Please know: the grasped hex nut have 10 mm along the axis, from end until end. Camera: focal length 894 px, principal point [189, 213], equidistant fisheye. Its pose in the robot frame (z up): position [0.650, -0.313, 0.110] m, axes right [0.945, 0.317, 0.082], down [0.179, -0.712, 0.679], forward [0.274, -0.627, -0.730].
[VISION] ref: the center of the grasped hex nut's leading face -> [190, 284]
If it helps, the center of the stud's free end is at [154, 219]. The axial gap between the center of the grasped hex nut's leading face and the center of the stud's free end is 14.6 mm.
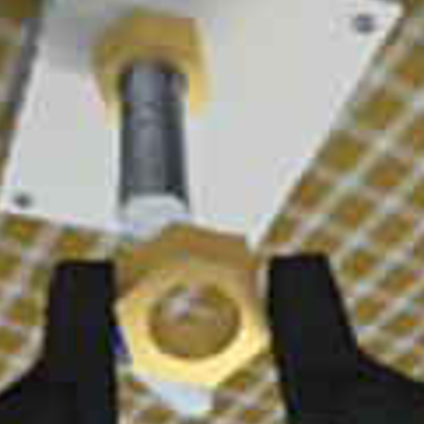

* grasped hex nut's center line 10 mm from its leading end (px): [194, 322]
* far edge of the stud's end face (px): [156, 242]
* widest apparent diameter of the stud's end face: 73 px
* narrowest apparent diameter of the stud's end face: 47 px
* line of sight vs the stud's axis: 50 degrees
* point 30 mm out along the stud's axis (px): [159, 387]
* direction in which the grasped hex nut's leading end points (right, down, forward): [-0.05, -0.44, 0.89]
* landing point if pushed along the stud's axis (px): [186, 208]
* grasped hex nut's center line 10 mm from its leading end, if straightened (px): [193, 343]
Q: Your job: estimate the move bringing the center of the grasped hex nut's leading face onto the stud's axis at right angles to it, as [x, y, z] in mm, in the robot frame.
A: [-3.9, -3.8, -0.5]
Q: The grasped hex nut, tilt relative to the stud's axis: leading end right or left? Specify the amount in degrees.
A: 1 degree left
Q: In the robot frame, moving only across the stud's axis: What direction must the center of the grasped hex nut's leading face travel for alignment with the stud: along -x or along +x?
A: -x
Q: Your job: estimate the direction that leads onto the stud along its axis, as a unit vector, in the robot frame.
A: [0.00, 0.12, -0.99]
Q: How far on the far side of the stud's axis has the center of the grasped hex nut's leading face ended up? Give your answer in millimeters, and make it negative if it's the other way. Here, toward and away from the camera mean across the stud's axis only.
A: -2.3
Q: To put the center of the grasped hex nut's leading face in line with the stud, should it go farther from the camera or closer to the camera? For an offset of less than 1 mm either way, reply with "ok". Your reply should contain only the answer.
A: farther
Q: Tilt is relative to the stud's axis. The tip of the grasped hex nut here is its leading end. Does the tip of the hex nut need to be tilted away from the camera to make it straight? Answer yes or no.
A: no
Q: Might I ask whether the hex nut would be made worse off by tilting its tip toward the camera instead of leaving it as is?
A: No
